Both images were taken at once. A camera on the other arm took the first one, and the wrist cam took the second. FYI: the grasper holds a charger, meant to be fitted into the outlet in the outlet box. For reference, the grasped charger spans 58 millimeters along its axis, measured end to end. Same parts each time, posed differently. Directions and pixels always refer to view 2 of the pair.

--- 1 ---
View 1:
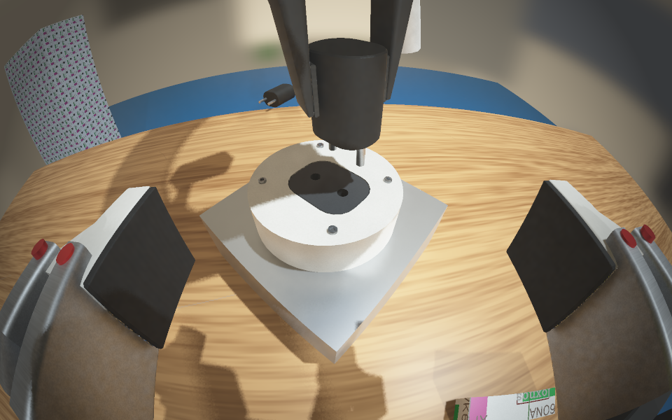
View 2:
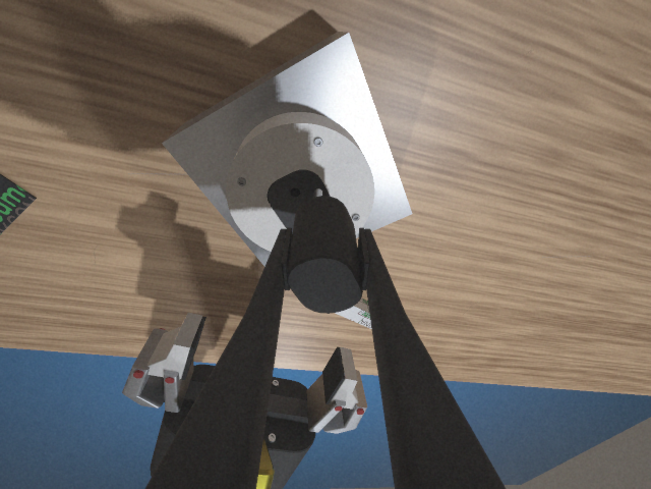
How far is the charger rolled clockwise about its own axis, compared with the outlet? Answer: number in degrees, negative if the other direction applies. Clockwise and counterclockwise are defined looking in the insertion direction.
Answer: 2.6

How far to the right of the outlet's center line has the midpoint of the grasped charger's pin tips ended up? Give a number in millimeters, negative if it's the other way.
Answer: 12

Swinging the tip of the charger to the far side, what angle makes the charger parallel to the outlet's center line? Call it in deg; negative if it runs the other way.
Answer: 3.1

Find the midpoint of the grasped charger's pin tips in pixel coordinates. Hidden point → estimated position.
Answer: [325, 206]

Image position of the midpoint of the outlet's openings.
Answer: [303, 205]

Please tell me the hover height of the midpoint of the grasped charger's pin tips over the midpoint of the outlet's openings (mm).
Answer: 11 mm

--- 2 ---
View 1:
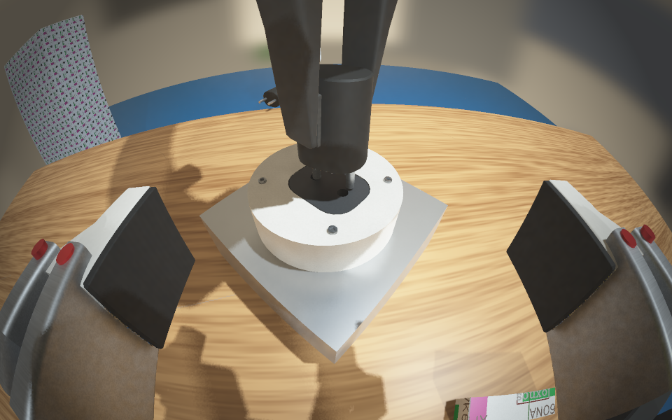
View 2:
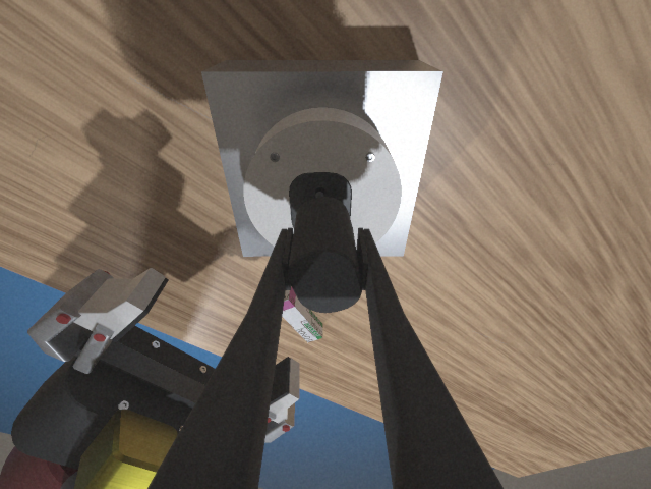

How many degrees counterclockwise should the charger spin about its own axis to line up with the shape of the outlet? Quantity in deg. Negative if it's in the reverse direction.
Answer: -16.5

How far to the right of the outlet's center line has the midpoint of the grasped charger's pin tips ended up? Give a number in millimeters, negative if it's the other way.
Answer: 2

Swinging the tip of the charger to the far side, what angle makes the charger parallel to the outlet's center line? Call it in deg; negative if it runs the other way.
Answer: -2.2

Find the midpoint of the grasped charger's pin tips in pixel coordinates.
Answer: [324, 210]

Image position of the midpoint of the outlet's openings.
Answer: [320, 208]

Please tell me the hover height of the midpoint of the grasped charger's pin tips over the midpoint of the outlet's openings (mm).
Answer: 1 mm

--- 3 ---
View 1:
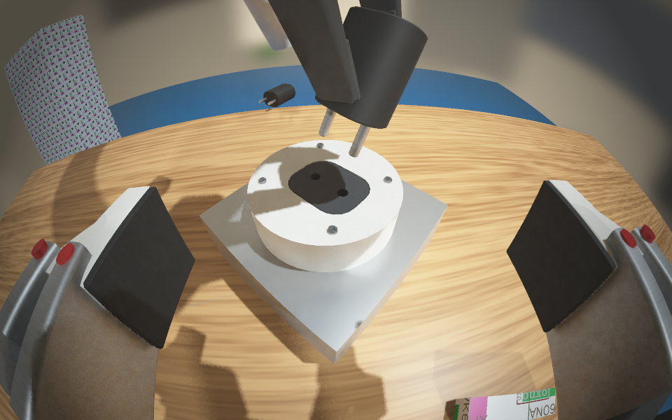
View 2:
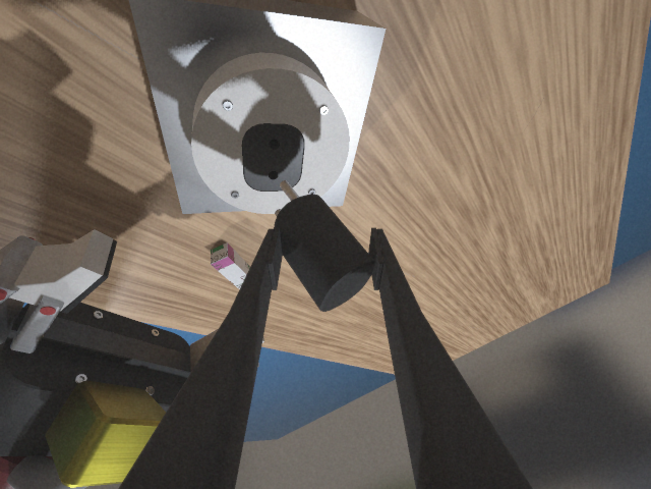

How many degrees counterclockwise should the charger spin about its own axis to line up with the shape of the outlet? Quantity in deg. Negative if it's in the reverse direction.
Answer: 3.4

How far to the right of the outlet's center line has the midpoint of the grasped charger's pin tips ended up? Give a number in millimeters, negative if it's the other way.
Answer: -2

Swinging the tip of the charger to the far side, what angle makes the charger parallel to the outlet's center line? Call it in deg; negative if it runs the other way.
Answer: 12.6

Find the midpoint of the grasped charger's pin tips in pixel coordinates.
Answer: [280, 198]

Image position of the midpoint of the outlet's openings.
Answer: [273, 160]

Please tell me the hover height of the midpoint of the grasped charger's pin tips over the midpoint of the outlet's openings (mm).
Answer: 27 mm
